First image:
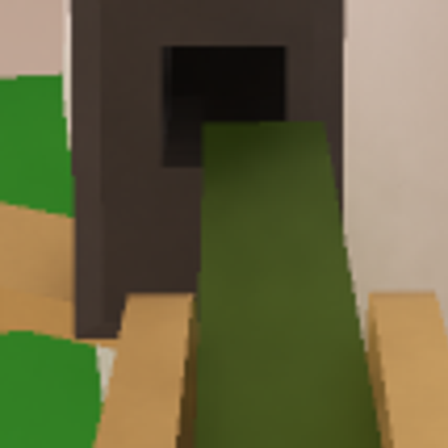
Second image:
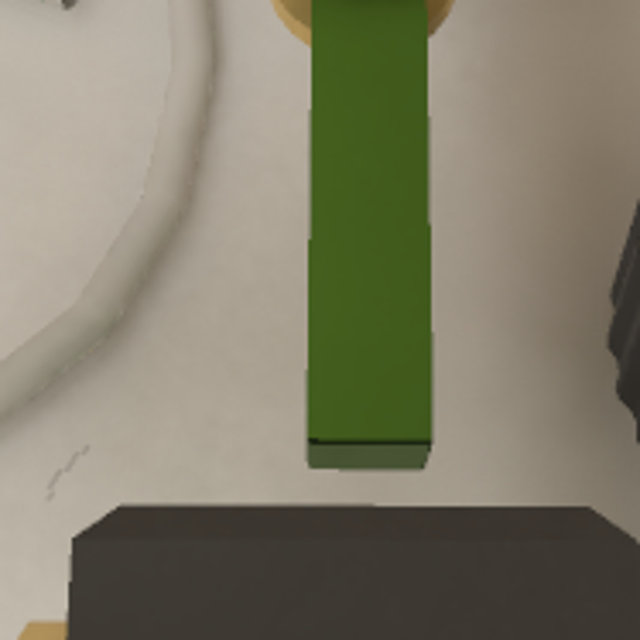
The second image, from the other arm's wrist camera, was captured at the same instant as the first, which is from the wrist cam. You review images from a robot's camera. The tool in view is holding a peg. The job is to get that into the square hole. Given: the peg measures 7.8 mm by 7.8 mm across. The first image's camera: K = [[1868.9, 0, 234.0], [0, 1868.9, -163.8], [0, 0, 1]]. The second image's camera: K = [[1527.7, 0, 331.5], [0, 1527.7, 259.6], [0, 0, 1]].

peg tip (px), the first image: [264, 178]
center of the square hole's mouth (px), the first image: [223, 107]
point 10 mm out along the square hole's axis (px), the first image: [221, 154]
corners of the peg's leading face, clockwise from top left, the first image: [204, 122], [323, 119], [324, 233], [206, 236]
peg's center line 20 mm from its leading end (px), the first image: [273, 298]
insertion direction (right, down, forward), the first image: [0.01, -0.15, 0.99]
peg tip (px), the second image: [368, 457]
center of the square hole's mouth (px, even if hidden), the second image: [314, 528]
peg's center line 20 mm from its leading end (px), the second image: [367, 168]
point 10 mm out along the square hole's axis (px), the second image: [316, 369]
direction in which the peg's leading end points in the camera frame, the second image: [-0.01, 0.94, -0.34]
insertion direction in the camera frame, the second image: [-0.01, 0.95, -0.32]
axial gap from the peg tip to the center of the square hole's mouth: 4.9 mm
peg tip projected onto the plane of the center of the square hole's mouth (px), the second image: [368, 536]
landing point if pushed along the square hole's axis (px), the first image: [264, 154]

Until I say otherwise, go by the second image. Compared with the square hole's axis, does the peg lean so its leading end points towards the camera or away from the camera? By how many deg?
1° towards

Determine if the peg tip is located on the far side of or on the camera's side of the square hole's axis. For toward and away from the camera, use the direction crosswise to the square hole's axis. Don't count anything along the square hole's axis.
far side

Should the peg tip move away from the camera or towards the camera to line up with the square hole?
towards

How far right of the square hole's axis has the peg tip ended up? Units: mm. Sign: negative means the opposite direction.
3.3

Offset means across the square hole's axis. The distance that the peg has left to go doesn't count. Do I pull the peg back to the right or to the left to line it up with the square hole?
left

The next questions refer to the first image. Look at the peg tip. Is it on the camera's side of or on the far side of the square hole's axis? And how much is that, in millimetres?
3.2 mm to the far side
